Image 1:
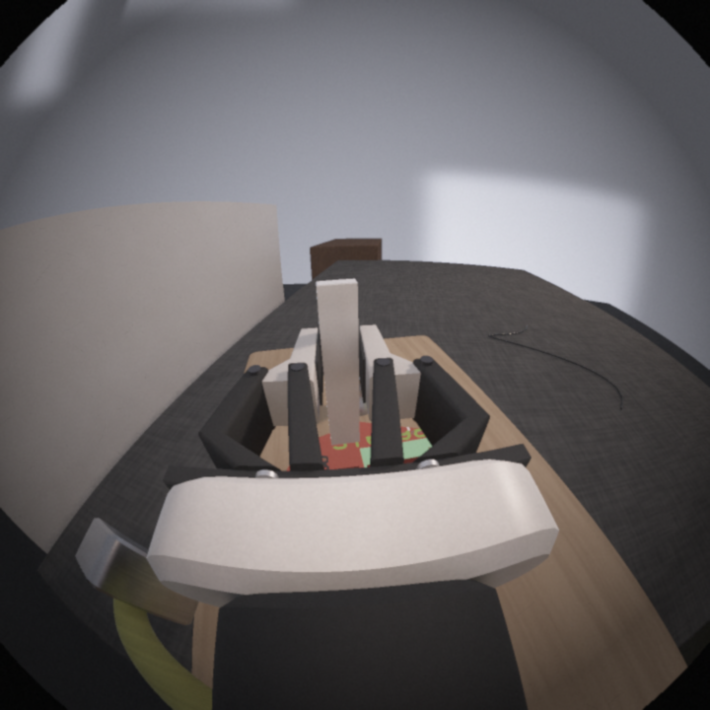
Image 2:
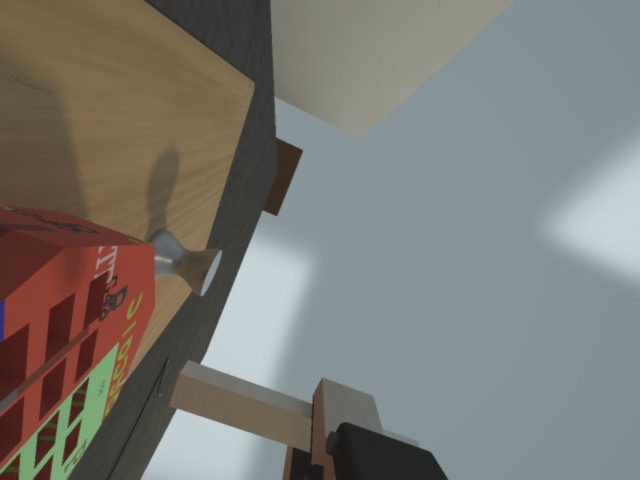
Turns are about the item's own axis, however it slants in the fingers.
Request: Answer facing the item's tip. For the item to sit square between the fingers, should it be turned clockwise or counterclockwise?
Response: Counterclockwise
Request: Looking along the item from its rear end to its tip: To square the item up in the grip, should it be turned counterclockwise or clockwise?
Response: Clockwise
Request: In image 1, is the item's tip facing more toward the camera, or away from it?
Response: Away
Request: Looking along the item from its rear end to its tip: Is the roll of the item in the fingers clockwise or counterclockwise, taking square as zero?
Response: Counterclockwise
